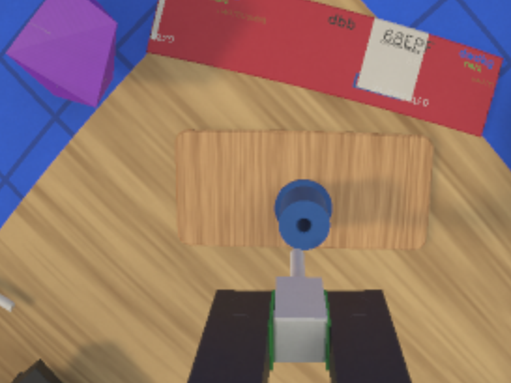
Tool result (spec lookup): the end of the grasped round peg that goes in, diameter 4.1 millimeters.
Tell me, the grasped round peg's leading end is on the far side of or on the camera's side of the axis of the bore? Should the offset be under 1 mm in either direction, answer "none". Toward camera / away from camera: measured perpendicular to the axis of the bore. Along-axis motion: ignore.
Far side

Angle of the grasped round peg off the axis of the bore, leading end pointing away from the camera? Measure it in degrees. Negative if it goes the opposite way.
-3

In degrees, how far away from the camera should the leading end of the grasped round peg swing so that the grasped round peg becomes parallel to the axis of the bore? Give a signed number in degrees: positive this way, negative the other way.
3

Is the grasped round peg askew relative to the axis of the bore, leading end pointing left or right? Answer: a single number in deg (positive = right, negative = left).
-1

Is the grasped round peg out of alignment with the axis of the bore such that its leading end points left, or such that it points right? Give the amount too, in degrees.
1 degree left
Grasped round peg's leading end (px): [296, 254]
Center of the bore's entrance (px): [304, 225]
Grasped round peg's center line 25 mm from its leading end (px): [298, 290]
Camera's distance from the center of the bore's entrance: 17.0 cm
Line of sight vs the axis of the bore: 16 degrees
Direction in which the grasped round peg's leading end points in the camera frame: [-0.02, -0.33, 0.94]
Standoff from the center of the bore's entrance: 5.4 mm
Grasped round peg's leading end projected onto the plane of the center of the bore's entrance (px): [296, 249]
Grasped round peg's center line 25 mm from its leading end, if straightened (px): [296, 286]
